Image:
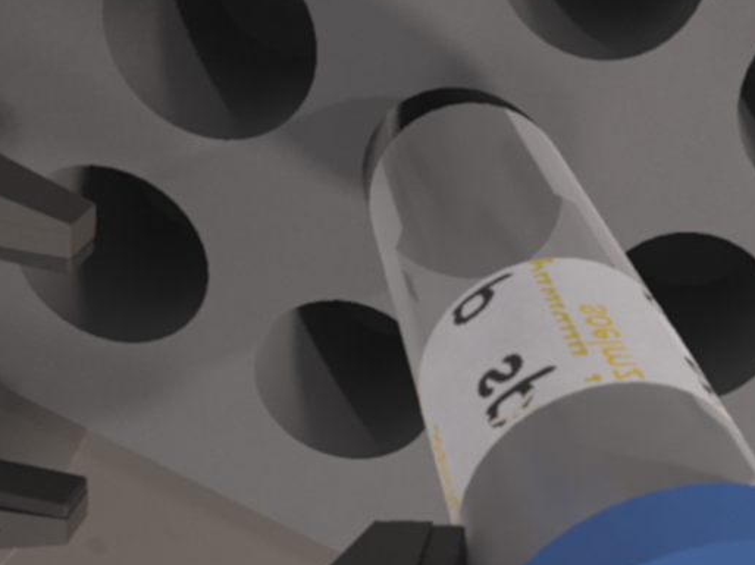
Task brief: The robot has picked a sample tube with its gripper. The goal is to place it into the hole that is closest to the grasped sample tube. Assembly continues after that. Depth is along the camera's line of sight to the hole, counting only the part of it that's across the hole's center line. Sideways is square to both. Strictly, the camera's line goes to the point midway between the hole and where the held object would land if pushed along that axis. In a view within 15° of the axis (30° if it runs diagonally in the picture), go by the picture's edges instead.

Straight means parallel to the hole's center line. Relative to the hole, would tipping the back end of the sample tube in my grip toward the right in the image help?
No
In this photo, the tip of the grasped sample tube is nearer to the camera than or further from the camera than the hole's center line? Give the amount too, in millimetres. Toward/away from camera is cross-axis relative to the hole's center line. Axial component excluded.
4.0 mm nearer
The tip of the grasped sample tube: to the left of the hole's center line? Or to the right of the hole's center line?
Right
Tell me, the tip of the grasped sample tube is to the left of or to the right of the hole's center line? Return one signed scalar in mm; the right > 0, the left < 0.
1.5
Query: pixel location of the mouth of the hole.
[462, 186]
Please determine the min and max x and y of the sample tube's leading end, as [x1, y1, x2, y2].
[379, 111, 556, 279]
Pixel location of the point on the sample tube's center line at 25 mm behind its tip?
[508, 285]
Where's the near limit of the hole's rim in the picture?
[500, 97]
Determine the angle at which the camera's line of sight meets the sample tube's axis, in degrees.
24
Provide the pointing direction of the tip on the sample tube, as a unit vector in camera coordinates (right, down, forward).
[-0.29, -0.53, 0.80]
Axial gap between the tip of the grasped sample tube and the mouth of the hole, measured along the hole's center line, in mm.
12.0 mm
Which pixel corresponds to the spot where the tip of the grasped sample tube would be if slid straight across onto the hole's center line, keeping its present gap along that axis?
[447, 220]
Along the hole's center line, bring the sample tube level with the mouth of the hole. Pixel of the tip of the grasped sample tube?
[483, 165]
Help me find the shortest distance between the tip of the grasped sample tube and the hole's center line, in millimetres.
4.3
